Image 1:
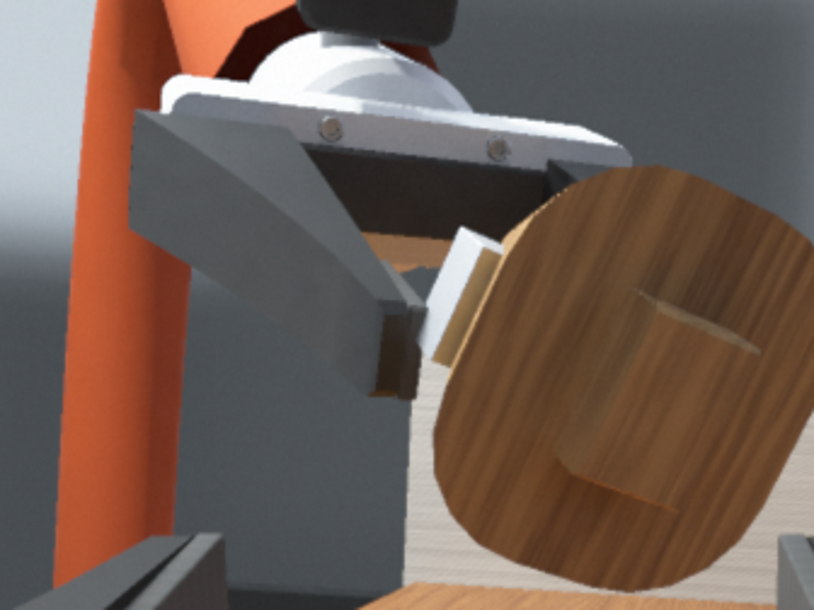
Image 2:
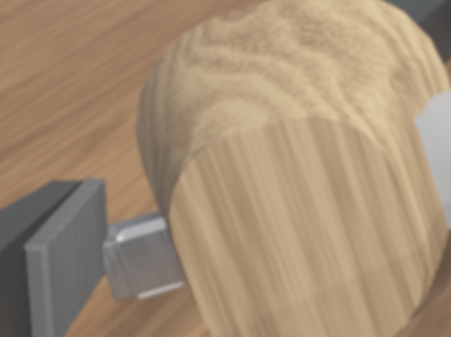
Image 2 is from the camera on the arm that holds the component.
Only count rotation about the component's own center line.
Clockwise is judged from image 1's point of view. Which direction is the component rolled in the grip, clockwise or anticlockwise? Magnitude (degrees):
17° clockwise
